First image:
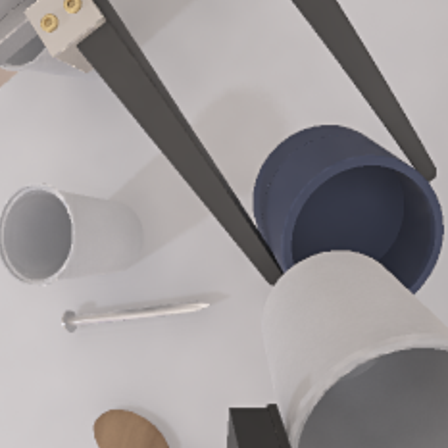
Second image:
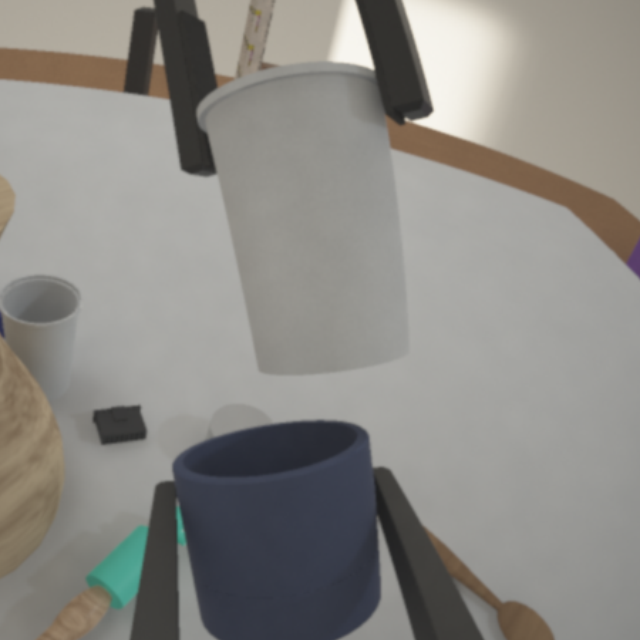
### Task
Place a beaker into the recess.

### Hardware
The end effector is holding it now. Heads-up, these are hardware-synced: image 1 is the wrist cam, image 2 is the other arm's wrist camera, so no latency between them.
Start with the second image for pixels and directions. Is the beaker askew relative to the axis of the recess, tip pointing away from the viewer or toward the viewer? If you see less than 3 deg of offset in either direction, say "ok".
ok
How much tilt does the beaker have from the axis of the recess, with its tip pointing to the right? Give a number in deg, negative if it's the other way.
-2.0
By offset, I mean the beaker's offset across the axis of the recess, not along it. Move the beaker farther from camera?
No
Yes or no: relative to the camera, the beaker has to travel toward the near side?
Yes
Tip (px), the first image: (333, 319)
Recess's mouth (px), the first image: (365, 240)
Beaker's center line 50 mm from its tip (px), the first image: (398, 436)
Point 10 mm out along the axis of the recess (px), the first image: (378, 254)
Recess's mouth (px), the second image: (269, 446)
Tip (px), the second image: (333, 359)
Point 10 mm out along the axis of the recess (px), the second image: (262, 398)
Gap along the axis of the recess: 14 mm
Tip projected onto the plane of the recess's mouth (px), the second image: (343, 426)
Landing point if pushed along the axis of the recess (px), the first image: (317, 295)
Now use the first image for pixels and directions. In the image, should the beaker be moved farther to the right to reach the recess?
Yes
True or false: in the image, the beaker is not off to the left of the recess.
False
